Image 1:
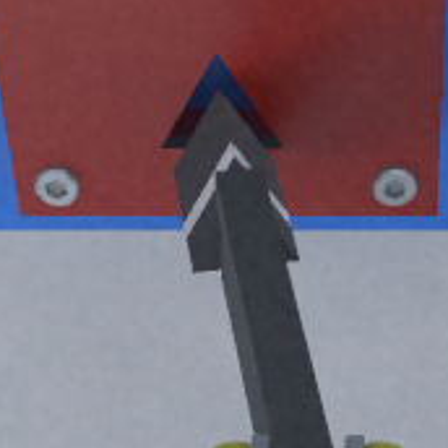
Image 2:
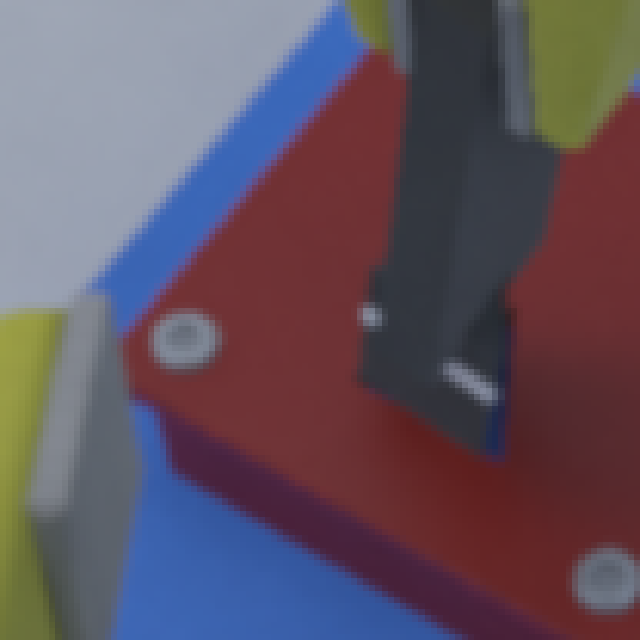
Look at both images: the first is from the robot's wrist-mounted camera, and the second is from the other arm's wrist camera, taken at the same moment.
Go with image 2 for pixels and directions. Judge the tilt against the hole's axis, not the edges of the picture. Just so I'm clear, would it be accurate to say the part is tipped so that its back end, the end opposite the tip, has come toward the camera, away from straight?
Yes
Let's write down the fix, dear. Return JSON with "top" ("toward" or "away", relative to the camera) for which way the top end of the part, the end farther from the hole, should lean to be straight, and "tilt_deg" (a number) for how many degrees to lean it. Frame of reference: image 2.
{"top": "away", "tilt_deg": 8}
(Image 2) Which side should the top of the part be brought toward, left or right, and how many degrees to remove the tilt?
Left, 7°
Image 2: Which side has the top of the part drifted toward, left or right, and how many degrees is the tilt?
Right, 7°
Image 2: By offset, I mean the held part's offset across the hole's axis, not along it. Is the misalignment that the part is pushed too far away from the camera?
No
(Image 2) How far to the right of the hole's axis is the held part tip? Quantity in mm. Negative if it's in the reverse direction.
-1.1
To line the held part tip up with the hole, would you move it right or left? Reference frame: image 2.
Right
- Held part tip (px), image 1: [221, 137]
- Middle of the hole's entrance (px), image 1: [220, 117]
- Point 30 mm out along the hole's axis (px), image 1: [205, 269]
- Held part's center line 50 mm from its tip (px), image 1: [286, 419]
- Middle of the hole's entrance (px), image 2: [456, 382]
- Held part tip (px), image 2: [443, 388]
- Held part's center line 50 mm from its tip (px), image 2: [495, 89]
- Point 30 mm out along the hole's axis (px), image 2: [430, 174]
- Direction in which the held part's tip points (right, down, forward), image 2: [-0.16, 0.38, 0.91]
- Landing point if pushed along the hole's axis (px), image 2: [445, 398]
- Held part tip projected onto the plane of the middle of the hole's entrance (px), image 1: [222, 130]
